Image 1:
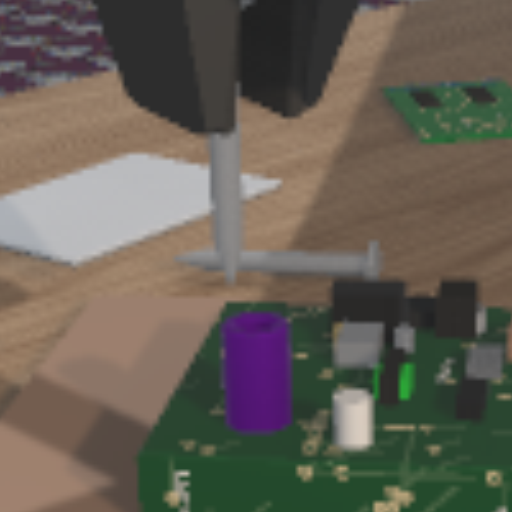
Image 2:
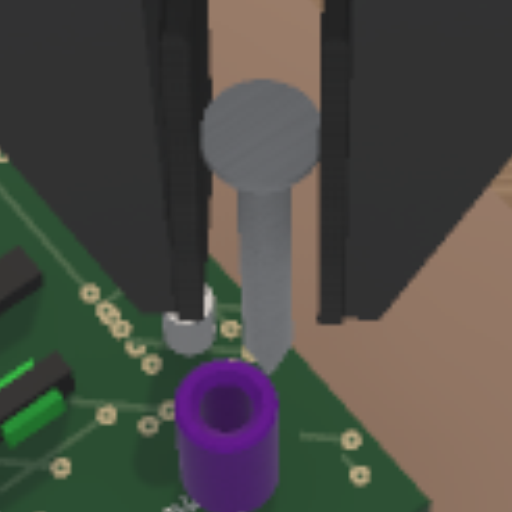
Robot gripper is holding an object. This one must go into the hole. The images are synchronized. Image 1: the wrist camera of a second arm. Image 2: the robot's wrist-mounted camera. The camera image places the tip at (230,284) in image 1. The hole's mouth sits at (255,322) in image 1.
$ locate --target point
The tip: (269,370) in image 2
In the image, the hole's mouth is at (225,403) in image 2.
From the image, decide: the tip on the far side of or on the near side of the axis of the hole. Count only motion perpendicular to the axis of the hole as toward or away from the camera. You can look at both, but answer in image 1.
Near side
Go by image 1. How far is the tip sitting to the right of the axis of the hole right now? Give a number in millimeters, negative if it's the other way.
-3.0
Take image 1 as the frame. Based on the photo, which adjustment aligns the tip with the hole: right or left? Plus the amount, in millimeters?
Right, 3.0 mm
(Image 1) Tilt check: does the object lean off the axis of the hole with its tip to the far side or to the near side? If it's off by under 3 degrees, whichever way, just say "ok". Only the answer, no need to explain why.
ok
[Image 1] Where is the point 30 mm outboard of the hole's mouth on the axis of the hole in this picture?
(246,106)
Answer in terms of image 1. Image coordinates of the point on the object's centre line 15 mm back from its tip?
(225,175)
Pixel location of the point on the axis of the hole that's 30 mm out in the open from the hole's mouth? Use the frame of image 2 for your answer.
(214,235)
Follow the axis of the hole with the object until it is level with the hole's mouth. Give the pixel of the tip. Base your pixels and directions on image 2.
(270,403)
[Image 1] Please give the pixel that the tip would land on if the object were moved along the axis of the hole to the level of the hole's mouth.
(232,330)
